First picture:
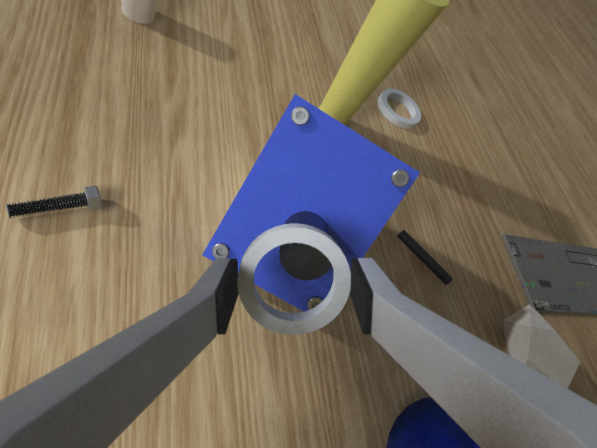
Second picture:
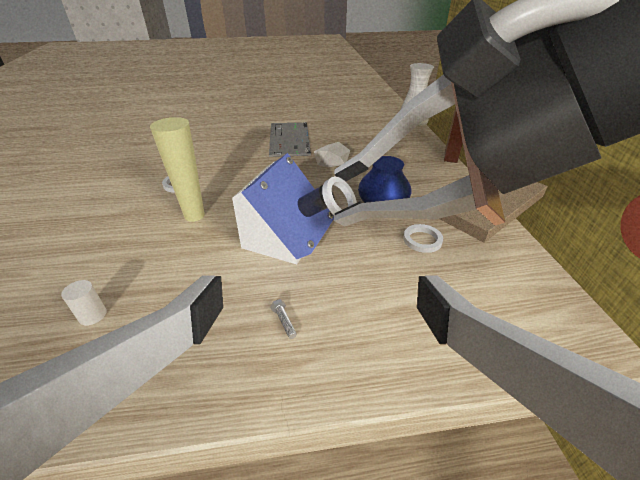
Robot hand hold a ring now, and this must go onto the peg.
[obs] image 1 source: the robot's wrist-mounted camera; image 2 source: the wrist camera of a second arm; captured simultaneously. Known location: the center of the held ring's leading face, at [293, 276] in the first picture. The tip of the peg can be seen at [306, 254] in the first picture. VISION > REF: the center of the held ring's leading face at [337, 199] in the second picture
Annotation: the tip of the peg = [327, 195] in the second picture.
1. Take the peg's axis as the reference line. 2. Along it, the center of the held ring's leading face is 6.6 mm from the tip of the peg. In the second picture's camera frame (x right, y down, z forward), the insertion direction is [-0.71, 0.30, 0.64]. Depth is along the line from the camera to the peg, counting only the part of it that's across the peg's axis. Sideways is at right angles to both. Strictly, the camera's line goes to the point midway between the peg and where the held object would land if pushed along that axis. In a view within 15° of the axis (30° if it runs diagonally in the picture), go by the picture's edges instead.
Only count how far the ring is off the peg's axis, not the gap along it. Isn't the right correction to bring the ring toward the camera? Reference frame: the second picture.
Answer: Yes
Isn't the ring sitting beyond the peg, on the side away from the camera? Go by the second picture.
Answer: Yes
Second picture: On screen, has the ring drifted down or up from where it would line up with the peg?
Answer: Down
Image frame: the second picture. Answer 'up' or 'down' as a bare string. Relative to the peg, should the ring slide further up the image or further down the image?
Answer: up
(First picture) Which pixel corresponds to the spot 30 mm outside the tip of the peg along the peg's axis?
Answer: [310, 293]
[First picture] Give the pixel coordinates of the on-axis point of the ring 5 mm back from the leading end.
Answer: [294, 282]
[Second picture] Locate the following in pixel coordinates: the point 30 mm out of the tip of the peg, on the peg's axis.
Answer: [356, 180]
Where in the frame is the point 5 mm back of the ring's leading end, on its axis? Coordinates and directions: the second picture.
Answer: [342, 196]
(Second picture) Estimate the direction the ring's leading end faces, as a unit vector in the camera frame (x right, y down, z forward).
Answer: [-0.70, 0.33, 0.63]
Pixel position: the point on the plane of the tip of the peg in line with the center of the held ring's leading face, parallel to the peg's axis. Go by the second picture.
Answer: [331, 202]
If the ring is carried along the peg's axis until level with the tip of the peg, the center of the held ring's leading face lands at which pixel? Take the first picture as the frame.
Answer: [293, 268]
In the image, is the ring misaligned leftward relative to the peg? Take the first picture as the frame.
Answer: Yes
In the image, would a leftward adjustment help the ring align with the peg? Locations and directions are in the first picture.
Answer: No
